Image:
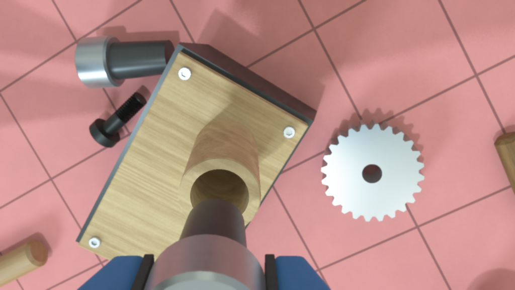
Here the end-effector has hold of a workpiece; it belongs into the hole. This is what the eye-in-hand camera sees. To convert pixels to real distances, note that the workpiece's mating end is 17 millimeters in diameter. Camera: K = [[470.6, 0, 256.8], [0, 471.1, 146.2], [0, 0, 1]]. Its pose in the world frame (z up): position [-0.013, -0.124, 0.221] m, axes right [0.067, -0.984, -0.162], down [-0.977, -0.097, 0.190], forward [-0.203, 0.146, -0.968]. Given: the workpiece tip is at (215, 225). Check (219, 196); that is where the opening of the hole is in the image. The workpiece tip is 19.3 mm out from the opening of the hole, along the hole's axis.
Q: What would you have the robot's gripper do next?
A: It's lined up and straight, so slide it straight in.
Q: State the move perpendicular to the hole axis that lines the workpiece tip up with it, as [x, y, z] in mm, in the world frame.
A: [-0.3, 0.0, 0.0]
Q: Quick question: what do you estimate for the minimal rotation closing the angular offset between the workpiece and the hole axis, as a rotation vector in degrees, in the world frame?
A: [0, 0, 0]
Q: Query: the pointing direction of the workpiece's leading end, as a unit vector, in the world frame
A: [0.10, 0.19, -0.98]
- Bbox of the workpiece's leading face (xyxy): [186, 198, 244, 251]
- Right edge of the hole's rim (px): (248, 200)
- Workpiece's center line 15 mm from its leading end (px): (211, 255)
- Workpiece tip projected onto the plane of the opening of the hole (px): (219, 195)
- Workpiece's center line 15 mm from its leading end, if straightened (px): (211, 255)
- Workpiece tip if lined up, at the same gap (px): (215, 226)
